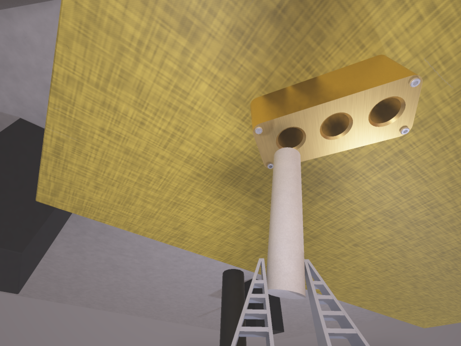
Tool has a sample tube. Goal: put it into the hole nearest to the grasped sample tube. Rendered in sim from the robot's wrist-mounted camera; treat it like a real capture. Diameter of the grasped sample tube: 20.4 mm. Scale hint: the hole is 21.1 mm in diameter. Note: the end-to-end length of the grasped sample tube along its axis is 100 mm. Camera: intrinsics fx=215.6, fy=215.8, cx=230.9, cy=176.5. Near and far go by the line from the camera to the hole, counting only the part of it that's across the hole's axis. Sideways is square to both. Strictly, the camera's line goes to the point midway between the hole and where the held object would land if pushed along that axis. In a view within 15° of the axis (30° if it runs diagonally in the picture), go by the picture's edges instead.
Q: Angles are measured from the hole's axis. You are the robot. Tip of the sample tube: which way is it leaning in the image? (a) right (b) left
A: a

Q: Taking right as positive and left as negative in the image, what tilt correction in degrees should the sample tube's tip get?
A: -11.2°

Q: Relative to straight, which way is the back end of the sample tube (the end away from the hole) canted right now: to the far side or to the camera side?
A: Far side

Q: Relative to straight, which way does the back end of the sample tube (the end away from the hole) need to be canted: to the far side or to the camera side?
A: Camera side
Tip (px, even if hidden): (287, 155)
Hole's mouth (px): (290, 139)
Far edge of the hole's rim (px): (293, 149)
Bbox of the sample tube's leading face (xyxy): [275, 147, 299, 163]
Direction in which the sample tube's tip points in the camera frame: [0.17, -0.78, 0.60]
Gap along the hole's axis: 18 mm
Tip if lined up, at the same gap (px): (294, 152)
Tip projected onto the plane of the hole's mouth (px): (283, 142)
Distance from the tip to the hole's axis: 7 mm
